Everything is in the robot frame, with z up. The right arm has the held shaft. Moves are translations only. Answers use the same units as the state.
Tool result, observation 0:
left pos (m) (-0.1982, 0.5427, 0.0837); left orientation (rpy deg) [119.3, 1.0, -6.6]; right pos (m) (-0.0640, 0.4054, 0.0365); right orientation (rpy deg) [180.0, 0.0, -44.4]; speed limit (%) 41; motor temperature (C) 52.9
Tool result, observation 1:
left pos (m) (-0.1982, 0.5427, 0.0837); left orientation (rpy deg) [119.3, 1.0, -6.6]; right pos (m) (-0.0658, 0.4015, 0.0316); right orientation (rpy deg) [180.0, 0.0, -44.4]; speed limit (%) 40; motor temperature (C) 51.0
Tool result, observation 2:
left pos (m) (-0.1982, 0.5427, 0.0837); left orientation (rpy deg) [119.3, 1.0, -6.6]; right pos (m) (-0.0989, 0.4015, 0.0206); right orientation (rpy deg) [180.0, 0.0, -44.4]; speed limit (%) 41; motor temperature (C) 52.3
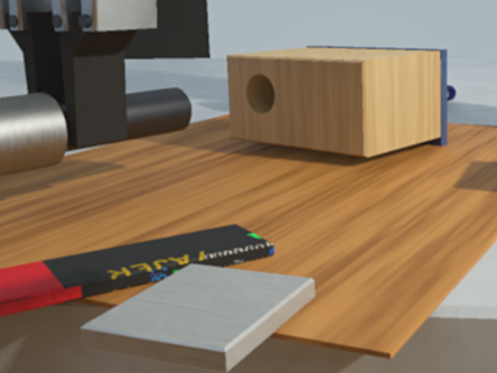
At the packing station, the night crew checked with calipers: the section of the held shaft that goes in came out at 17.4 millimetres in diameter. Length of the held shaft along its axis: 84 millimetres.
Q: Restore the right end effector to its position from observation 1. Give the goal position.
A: (-0.0658, 0.4015, 0.0316)

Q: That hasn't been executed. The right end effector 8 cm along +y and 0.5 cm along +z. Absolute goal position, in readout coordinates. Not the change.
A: (-0.0989, 0.4815, 0.0256)

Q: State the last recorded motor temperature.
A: 52.3 C
